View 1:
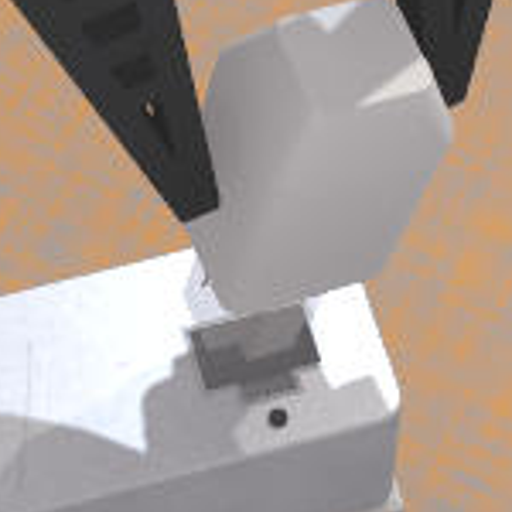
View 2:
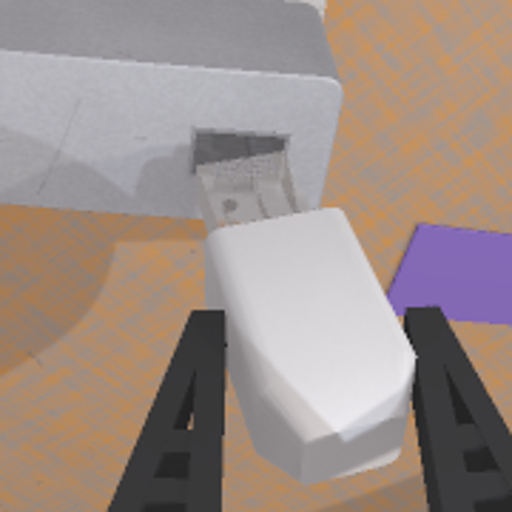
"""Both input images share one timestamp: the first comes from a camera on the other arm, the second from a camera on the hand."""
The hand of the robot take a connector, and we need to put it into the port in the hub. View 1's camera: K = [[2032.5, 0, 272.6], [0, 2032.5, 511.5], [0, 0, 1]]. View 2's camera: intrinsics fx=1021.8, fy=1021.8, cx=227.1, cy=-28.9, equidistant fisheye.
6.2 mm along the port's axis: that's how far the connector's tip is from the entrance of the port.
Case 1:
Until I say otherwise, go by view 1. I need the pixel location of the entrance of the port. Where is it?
[254, 346]
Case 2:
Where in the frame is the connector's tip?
[247, 308]
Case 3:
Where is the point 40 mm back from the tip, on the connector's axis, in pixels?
[343, 80]
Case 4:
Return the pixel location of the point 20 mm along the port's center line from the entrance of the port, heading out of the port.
[250, 245]
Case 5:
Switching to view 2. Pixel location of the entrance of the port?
[238, 156]
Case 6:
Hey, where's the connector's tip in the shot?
[239, 176]
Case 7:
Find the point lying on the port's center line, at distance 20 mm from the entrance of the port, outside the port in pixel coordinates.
[249, 251]
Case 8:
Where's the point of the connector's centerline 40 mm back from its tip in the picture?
[341, 422]
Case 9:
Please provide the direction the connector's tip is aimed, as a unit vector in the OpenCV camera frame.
[-0.25, -0.50, 0.83]
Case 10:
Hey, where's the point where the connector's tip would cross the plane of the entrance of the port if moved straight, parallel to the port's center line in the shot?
[236, 149]
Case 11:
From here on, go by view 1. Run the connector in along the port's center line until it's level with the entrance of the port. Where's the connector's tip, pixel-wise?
[248, 337]
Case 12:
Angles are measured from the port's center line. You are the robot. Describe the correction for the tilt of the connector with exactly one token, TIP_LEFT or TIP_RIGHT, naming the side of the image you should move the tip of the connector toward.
TIP_RIGHT
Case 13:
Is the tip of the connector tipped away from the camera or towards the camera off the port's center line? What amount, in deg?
Away, 1 deg
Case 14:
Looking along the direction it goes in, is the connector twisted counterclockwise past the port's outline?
Yes.
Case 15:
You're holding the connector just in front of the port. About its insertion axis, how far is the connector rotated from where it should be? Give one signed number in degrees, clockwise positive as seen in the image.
-8°
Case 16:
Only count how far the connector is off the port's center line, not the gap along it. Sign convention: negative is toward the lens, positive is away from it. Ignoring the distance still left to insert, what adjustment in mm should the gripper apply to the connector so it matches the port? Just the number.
-1.1
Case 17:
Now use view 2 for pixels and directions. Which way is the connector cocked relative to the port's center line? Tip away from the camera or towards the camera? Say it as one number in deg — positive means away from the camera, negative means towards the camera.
-7
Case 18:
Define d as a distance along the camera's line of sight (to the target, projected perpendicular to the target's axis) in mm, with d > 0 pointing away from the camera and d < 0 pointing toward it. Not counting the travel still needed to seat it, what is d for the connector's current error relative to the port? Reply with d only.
-1.2
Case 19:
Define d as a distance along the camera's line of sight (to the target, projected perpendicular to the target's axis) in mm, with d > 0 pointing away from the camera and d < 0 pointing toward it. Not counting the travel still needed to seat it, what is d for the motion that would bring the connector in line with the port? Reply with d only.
1.2
